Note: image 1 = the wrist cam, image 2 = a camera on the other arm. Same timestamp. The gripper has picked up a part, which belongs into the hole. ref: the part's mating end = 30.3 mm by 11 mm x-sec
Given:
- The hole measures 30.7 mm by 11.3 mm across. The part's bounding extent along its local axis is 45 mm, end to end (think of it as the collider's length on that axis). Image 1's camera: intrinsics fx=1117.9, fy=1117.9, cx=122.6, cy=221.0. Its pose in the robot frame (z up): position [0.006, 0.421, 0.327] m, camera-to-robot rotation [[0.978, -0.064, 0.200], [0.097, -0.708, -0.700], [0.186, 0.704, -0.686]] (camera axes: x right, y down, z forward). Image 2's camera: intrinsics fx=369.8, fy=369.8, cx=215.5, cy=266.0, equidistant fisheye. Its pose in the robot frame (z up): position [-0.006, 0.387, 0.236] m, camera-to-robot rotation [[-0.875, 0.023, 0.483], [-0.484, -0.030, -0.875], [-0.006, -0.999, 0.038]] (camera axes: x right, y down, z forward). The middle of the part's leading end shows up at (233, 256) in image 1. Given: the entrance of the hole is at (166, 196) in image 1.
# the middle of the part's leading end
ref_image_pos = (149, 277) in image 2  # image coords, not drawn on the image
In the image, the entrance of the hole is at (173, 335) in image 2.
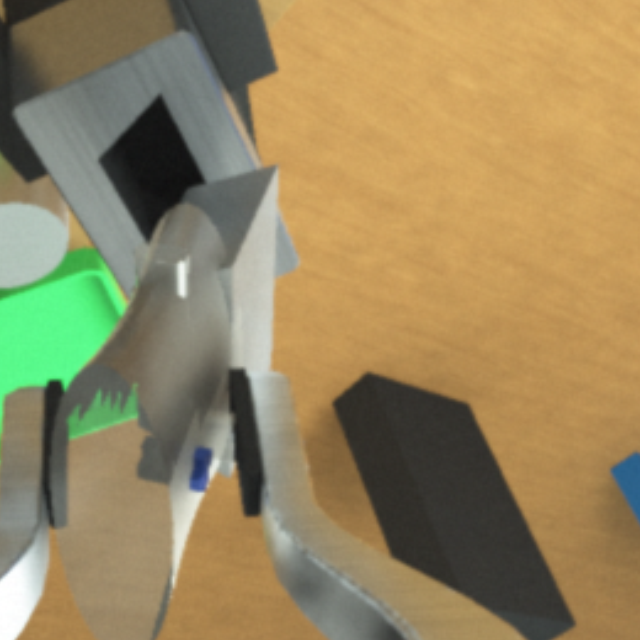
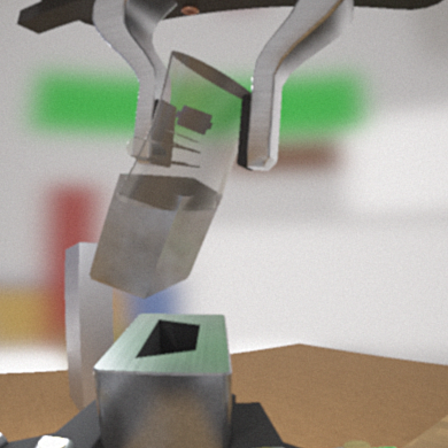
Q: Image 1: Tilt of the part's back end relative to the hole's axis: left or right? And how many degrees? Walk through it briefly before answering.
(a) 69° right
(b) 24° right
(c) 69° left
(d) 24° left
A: Tip at (233, 256)
30 mm back along its center line: (161, 416)
If it were straight, that would be at (291, 440)
The difference has a component of 117.9 px left
At about 9.56 px/mm, that's 117.9 / 9.56 = 12.3 mm
Its back end leans asin(12.3 / 30) = 24° that way, so its tip points right
Answer: d

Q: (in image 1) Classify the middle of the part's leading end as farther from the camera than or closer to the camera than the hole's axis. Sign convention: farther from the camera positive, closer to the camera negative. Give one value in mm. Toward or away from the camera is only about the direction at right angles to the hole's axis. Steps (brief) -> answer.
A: Image 1: tip at (233, 256), hole at (166, 196)
Image 2: tip at (149, 277), hole at (173, 335)
Let g be the gap along the axis, d the offset away from image 1's camera, and s the offset to the right in image 1
s ≈ 6.1 mm
In image 1 it looks 9.5 mm out along the axis: 0.62 g + 0.79 d - 0.03 s = 9.5
In image 2 it looks 13.5 mm out along the axis: 0.96 g + 0.27 d + 0.08 s = 13.5
Solving: g = 13.0 mm, d = 2.1 mm
Answer: 2.1

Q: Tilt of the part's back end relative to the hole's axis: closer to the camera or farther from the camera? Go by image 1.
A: closer

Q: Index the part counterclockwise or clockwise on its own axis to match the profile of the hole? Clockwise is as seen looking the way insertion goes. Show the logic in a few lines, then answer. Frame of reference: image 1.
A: Across its tip, its midline runs from (193, 250) to (274, 263)
Matched to the hole, that would run from (196, 262) to (272, 250)
So it's rolled about 21° clockwise
Answer: counterclockwise
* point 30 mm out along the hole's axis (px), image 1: (208, 355)
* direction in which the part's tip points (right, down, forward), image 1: [0.33, -0.53, 0.78]
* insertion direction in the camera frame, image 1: [-0.13, -0.62, 0.78]
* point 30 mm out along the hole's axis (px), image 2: (171, 200)
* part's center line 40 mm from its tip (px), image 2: (214, 107)
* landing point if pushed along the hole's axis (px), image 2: (150, 331)
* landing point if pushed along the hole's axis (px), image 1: (214, 195)

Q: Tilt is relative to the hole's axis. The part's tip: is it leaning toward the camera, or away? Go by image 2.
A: away

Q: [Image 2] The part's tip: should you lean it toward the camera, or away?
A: toward
